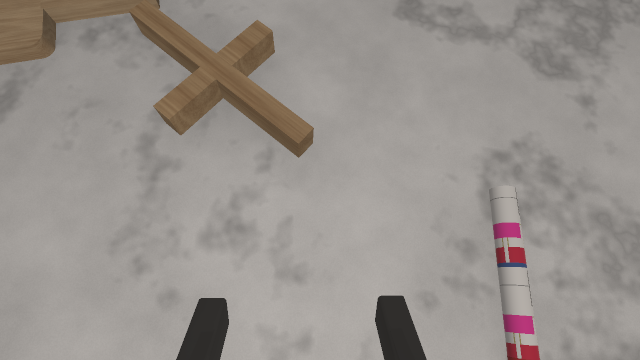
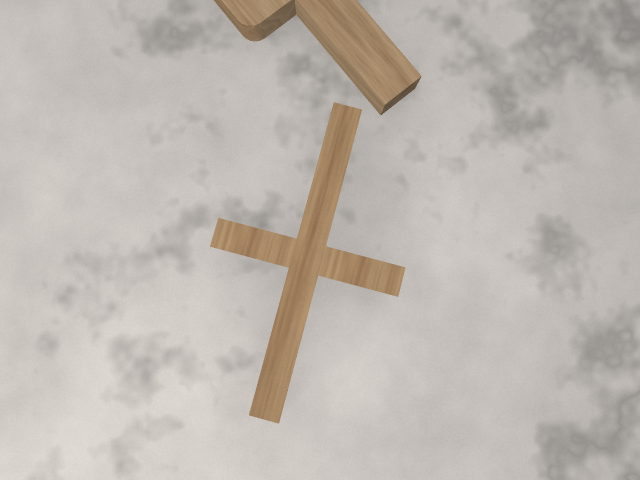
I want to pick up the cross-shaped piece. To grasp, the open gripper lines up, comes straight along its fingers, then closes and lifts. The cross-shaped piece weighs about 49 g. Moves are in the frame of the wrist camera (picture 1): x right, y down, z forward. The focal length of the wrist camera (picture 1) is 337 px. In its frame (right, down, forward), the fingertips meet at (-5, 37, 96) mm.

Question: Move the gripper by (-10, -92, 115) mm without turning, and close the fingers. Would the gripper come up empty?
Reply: Yes
